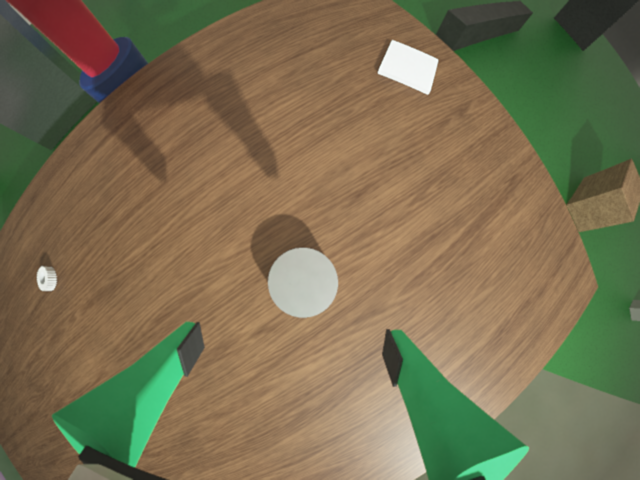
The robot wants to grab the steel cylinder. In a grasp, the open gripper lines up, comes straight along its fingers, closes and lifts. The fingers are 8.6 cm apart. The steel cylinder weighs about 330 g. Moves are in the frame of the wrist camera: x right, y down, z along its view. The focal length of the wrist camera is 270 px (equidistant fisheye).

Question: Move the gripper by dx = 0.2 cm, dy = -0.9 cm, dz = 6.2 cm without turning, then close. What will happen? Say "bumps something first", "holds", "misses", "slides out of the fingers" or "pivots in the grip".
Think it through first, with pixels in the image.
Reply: Open fingertips: (241, 293) and (367, 296)
Their height above the table: 2.9 cm
Way in: clear.
Between the pads: nothing. They close 0.4 cm short of it.
Answer: misses
